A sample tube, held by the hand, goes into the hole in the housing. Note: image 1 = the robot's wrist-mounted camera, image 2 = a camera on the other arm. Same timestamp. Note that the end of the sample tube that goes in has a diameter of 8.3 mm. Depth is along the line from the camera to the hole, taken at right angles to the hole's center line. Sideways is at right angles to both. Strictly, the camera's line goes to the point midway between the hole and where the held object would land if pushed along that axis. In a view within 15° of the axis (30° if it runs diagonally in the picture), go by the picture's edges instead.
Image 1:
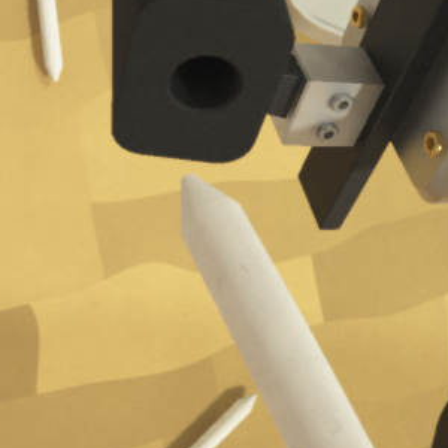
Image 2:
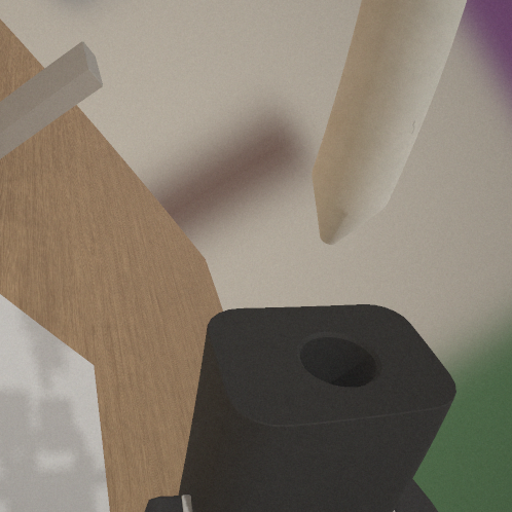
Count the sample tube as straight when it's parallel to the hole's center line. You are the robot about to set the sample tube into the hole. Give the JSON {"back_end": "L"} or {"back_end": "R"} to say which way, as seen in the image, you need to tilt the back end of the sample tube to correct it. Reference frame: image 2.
{"back_end": "L"}
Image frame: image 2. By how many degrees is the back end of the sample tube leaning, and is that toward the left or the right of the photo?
10°, toward the right.
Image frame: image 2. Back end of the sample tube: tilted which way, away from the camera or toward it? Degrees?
Toward the camera, 18°
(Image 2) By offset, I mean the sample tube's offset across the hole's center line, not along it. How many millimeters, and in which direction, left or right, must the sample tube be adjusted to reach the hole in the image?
4.7 mm, right
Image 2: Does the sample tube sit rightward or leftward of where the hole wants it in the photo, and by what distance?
Leftward, 4.7 mm
